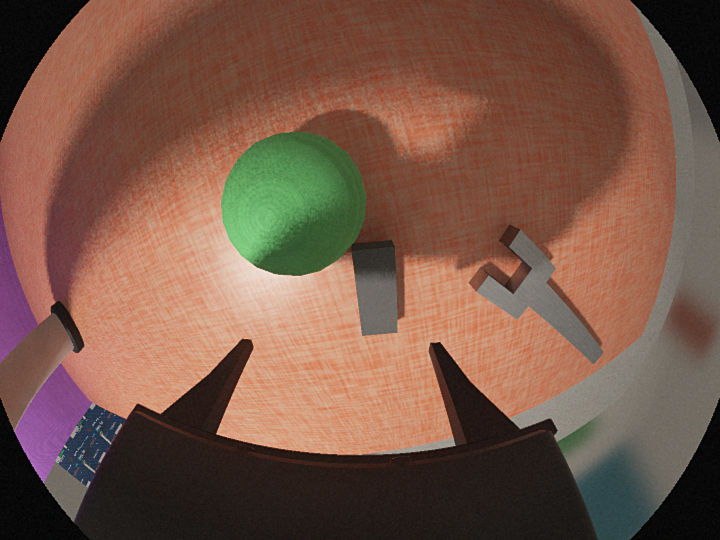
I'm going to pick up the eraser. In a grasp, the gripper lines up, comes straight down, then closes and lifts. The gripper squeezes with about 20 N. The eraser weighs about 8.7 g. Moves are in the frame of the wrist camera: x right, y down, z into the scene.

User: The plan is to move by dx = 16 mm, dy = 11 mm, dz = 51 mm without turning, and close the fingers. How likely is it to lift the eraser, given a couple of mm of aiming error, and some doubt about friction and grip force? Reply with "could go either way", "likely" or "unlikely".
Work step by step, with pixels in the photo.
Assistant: Open fingertips: (313, 337) and (429, 336)
Their height above the table: 3 mm
Way in: clear.
Between the pads: nothing. They close 6 mm to the side of it.
Answer: unlikely
